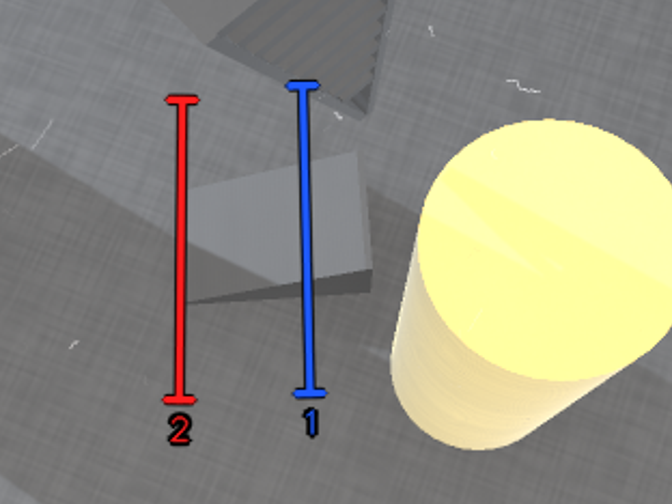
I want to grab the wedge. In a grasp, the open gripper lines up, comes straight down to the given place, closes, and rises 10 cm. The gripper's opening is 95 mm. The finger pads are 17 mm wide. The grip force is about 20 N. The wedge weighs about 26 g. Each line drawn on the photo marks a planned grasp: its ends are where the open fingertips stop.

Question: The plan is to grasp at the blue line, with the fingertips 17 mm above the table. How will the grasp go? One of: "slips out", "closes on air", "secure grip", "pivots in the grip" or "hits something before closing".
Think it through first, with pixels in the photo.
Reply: Open fingertips: (302, 85) and (309, 393)
Way in: clear.
The fingers overlap it by 4 mm from their tips.
Width at the pads: 35 mm
Once gripped, the pads press on it head-on.
Weight: about 26 g
Center of mass: (297, 232), 7 mm horizontally from the middle of where it's gripped
The pads can hold that.
Answer: secure grip
